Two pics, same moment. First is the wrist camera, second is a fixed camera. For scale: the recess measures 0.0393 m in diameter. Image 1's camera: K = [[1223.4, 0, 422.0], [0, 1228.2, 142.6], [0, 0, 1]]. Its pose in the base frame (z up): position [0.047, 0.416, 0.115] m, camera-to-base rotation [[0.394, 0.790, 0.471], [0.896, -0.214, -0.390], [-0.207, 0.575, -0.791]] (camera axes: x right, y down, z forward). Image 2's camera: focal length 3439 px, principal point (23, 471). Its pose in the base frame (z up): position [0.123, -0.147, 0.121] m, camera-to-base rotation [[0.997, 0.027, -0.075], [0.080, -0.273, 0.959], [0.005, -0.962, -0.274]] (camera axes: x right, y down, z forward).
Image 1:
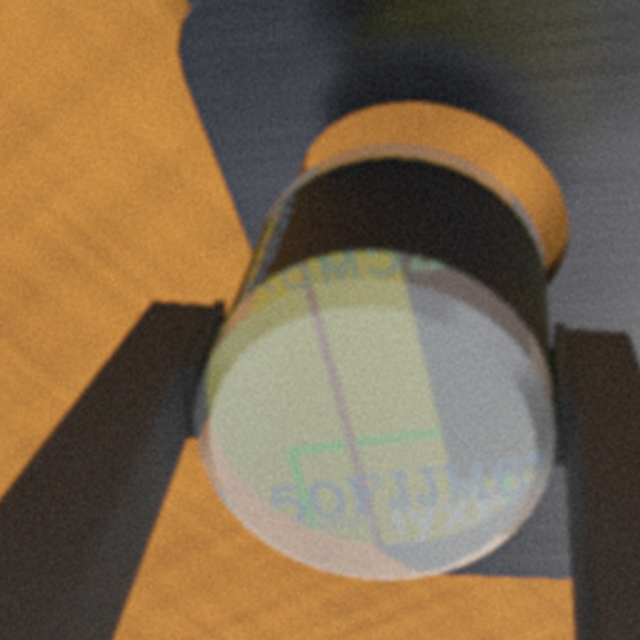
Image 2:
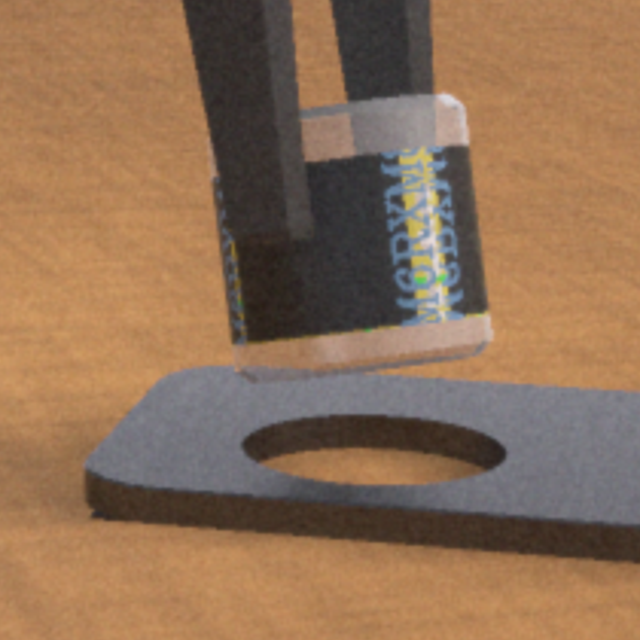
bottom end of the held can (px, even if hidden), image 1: (401, 269)
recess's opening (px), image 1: (429, 220)
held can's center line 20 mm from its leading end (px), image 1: (387, 352)
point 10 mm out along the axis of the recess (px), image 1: (414, 266)
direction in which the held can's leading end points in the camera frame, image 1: [0.07, -0.39, 0.92]
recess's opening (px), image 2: (373, 448)
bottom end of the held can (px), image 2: (365, 368)
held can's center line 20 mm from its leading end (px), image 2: (348, 233)
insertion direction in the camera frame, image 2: [-0.01, 0.96, 0.27]
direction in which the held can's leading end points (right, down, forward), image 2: [0.13, 0.99, 0.05]
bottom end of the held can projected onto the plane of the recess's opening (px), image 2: (362, 449)
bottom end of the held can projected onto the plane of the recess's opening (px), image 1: (421, 211)

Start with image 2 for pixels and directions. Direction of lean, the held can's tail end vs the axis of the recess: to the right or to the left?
left

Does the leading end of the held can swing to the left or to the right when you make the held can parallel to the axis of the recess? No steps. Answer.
left

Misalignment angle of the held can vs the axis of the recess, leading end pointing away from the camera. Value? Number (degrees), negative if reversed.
-12

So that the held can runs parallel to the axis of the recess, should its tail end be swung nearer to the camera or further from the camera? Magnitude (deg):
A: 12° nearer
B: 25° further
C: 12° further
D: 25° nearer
A

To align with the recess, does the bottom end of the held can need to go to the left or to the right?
right

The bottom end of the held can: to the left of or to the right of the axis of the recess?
left

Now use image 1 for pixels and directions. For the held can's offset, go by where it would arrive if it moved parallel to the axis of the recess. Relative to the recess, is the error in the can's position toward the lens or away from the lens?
Toward the lens

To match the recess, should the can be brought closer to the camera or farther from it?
Farther
